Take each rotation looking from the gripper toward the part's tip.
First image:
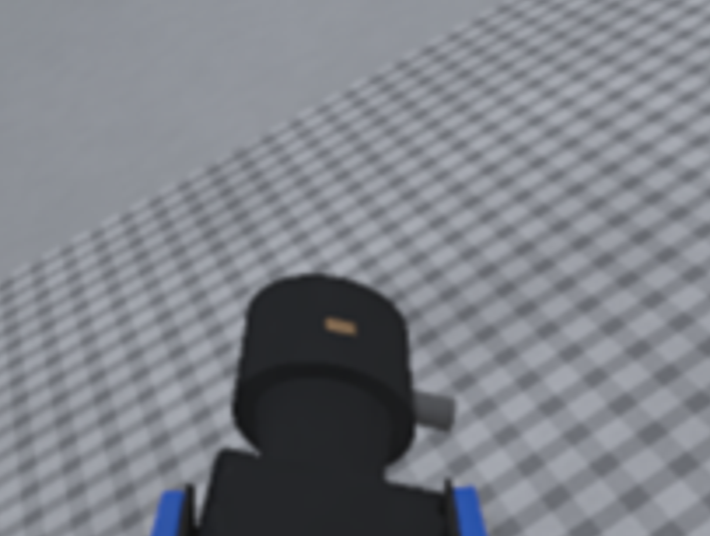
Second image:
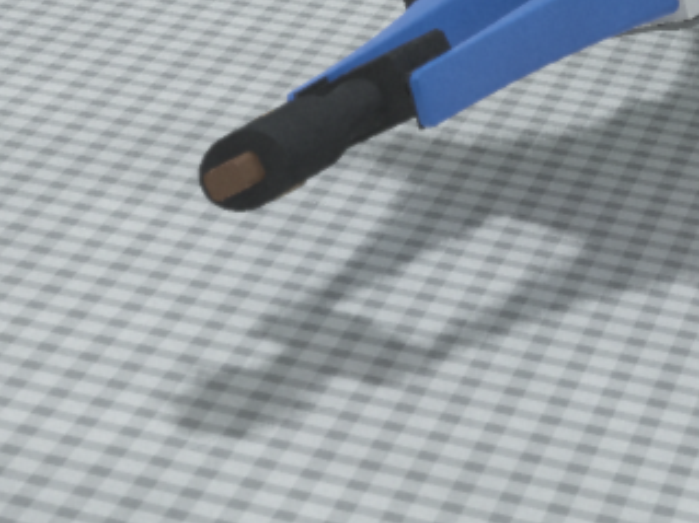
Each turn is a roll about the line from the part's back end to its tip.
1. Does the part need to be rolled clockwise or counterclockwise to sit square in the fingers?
counterclockwise
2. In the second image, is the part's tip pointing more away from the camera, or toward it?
toward
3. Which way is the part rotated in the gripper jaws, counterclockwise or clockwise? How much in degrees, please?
clockwise, 13.7°
